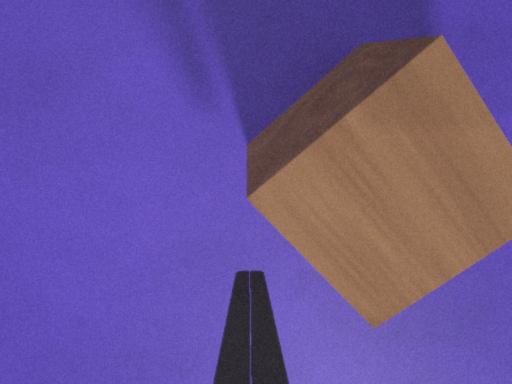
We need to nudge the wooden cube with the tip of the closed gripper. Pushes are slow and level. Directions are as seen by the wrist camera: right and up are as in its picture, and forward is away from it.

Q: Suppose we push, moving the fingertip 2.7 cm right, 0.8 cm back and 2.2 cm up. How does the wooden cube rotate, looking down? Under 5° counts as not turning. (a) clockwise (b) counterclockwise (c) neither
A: c
